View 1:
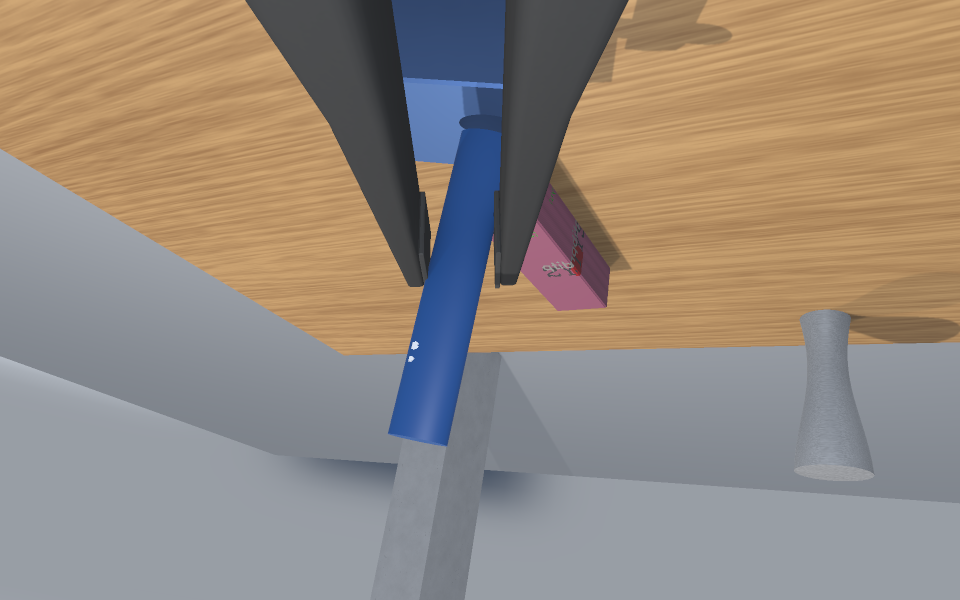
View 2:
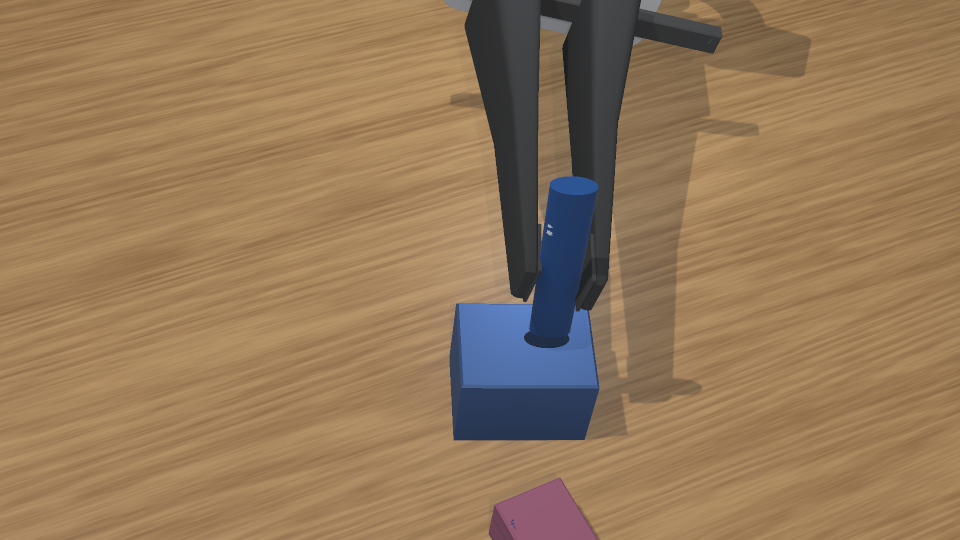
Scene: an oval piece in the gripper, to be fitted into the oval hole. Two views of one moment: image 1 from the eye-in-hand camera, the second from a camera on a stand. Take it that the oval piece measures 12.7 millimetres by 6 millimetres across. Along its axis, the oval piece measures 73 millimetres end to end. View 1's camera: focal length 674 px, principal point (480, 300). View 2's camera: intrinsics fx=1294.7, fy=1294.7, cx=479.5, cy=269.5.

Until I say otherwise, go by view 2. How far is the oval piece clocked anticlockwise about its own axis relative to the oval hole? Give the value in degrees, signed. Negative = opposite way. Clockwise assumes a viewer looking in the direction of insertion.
-4
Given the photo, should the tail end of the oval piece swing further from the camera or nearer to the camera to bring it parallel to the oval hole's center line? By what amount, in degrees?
further, 6 degrees
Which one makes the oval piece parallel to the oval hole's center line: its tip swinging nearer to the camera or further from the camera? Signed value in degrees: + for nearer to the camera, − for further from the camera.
6
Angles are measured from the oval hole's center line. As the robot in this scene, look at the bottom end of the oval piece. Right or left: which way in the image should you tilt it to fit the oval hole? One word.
left
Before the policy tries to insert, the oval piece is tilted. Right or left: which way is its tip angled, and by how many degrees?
Right, 2 degrees
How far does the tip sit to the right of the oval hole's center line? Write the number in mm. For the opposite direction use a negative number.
0.4
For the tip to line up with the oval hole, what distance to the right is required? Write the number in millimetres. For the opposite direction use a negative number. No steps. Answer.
-0.4
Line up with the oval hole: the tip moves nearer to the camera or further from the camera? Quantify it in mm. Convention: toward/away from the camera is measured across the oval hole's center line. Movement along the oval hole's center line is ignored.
nearer, 0.6 mm
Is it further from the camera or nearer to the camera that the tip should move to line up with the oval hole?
nearer
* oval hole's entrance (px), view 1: (487, 125)
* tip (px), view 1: (487, 136)
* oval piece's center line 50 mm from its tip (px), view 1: (441, 334)
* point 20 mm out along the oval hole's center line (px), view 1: (474, 194)
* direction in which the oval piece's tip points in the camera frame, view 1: [0.20, -0.93, 0.31]
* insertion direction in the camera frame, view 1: [0.16, -0.90, 0.40]
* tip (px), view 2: (549, 329)
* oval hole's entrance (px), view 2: (546, 338)
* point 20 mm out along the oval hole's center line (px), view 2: (555, 298)
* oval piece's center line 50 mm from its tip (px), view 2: (565, 236)
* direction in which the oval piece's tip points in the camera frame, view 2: [-0.04, 0.55, 0.83]
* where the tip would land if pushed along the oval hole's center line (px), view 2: (548, 336)
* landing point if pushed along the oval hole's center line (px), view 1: (489, 123)
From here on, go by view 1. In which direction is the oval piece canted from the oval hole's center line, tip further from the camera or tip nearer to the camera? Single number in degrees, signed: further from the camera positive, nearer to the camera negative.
-6
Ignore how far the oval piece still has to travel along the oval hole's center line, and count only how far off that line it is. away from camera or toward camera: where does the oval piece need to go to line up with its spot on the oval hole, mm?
away from camera, 0.6 mm
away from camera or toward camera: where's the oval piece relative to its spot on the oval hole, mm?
toward camera, 0.6 mm
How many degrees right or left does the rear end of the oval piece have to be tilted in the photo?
2° right.
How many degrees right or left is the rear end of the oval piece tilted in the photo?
2° left.
